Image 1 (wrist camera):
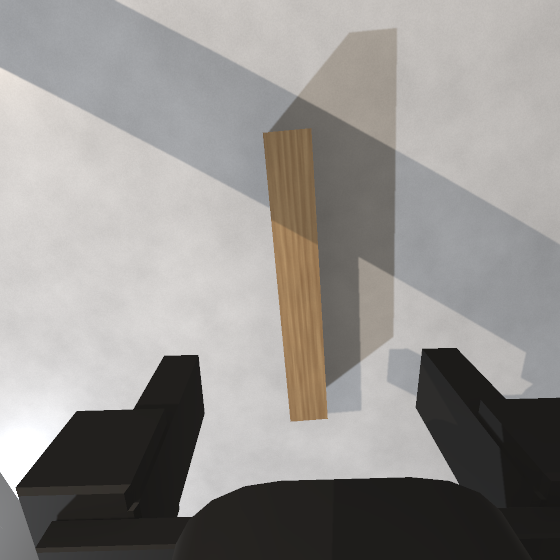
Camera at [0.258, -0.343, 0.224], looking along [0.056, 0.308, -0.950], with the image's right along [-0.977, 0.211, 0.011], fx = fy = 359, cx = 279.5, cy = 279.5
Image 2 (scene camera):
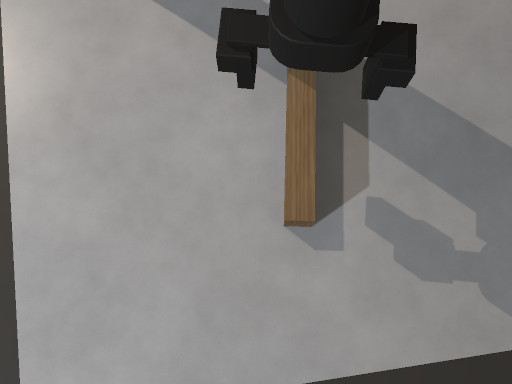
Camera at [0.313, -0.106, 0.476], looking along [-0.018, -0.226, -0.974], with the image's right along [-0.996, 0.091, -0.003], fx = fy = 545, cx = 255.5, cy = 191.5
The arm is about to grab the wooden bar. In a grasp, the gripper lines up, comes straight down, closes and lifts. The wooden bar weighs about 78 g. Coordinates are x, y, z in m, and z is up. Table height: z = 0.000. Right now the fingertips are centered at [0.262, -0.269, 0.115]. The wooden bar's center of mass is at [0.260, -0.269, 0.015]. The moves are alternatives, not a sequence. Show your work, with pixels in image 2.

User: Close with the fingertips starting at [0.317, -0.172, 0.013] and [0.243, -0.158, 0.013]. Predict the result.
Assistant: Open fingertips: [245, 240] and [334, 249]
Their height above the table: 0.013 m
Way in: clear.
Between the pads: nothing. They close 0.006 m to the side of it.
Answer: The fingers miss it, and close on air.

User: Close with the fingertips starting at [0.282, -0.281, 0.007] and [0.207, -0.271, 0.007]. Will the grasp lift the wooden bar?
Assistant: Open fingertips: [274, 119] and [357, 123]
Their height above the table: 0.007 m
Way in: clear.
The fingers overlap it by 0.023 m from their tips.
Width at the pads: 0.025 m
Once gripped, the pads press on it head-on.
Weight: about 78 g
Center of mass: [300, 126], 0.009 m horizontally from the middle of where it's gripped
The pads can hold that.
Answer: Yes
